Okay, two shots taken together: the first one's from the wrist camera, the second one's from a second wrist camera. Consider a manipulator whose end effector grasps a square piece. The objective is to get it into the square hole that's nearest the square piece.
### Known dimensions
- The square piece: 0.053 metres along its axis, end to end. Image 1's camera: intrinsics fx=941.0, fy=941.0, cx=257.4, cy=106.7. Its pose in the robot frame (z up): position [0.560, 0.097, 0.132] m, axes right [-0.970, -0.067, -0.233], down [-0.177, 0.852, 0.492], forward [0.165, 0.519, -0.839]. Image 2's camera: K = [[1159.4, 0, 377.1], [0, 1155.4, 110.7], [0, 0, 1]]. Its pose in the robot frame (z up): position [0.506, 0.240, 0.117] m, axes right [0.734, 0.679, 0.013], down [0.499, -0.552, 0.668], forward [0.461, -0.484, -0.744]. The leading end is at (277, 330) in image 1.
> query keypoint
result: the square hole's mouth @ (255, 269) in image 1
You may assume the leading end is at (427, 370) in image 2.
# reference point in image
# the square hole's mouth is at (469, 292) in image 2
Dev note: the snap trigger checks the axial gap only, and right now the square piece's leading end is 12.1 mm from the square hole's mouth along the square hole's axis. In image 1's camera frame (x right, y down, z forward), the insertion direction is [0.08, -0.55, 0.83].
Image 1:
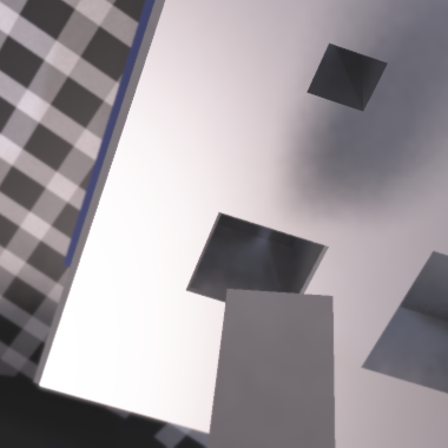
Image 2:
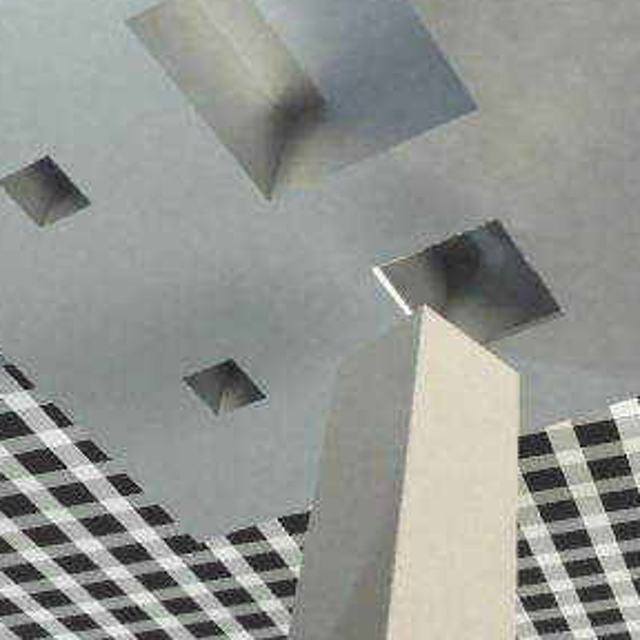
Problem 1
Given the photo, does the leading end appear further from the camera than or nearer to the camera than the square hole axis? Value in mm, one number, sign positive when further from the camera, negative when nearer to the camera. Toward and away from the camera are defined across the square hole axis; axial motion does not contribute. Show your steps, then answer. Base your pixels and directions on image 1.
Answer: Image 1: leading end at (277, 330), square hole at (255, 269)
Image 2: leading end at (427, 370), square hole at (469, 292)
Let g be the gap along the axis, d the offset away from image 1's camera, and s the offset to the right in image 1
s ≈ 3.4 mm
In image 1 it looks 6.8 mm out along the axis: 0.69 g + 0.72 d - 0.01 s = 6.8
In image 2 it looks 7.4 mm out along the axis: 0.67 g - 0.52 d - 0.52 s = 7.4
Solving: g = 12.1 mm, d = -2.1 mm
So: -2.1
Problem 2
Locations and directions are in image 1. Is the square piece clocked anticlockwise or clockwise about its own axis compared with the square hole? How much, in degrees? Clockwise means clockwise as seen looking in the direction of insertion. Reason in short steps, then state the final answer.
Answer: Across its leading end, its midline runs from (226, 327) to (329, 334)
Matched to the square hole, that would run from (228, 316) to (325, 345)
So it's rolled about 17° anticlockwise
So: anticlockwise, 17 degrees
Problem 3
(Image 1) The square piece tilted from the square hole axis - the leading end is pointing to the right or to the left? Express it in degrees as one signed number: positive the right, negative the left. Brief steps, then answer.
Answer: Leading end at (277, 330)
10 mm back along its center line: (273, 397)
If it were straight, that would be at (272, 399)
The difference has a component of 1.3 px to the right
At about 9.22 px/mm, that's 1.3 / 9.22 = 0.1 mm
Its rear end leans asin(0.1 / 10) = 1° that way, so its leading end points to the left
So: -1
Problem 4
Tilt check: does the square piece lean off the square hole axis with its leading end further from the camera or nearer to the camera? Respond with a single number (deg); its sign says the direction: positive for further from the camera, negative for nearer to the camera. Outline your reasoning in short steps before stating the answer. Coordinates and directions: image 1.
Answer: If it were straight, the square piece would be seen about 47° from end-on
It's seen about 45° from end-on
Its rear end leans 47 - 45 = 2° nearer to the camera, so its leading end points further from the camera
So: 2
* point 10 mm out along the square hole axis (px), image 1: (248, 326)
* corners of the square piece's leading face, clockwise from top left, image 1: (227, 288), (333, 295), (325, 370), (225, 363)
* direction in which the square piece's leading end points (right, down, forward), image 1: [0.06, -0.52, 0.85]
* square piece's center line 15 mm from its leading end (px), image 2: (414, 504)
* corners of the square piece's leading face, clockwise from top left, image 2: (337, 366), (424, 304), (519, 374), (430, 431)
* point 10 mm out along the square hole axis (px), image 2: (468, 363)
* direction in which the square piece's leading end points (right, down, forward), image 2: [0.11, -0.56, 0.82]
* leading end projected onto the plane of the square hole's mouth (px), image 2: (432, 284)
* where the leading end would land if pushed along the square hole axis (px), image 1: (283, 260)
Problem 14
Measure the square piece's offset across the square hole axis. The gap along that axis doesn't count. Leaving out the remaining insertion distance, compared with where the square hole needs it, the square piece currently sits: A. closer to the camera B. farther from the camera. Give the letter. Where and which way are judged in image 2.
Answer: A
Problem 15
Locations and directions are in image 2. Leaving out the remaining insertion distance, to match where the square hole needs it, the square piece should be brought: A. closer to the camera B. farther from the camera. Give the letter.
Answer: B
